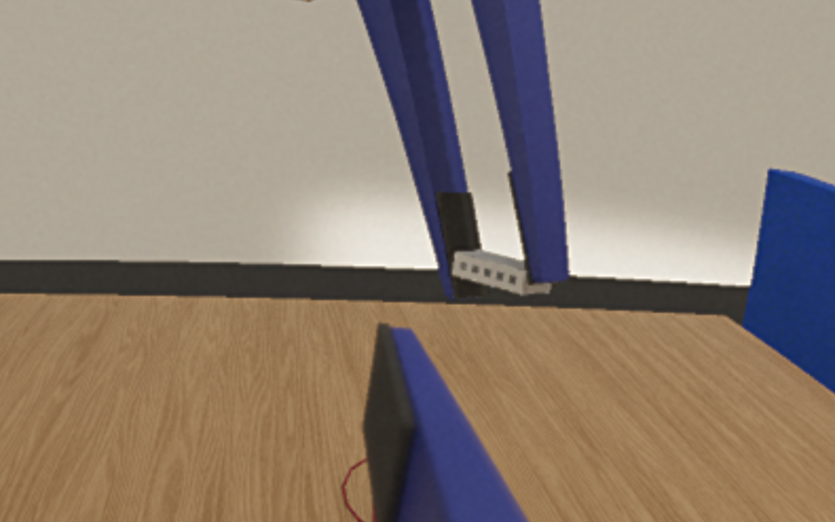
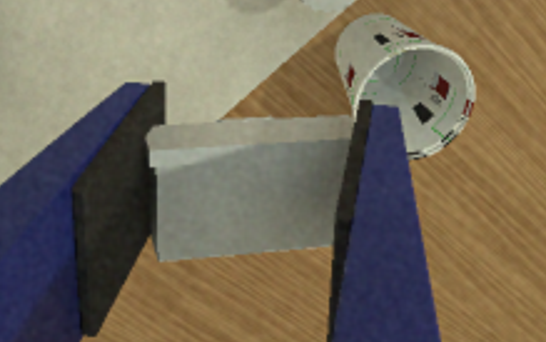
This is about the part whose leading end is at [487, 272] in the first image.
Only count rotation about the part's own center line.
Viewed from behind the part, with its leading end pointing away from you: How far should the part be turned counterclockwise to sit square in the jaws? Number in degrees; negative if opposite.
-23

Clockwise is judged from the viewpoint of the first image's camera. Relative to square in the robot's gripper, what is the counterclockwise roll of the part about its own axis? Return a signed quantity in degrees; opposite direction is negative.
-23

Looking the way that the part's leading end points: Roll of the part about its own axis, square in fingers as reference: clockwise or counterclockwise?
counterclockwise
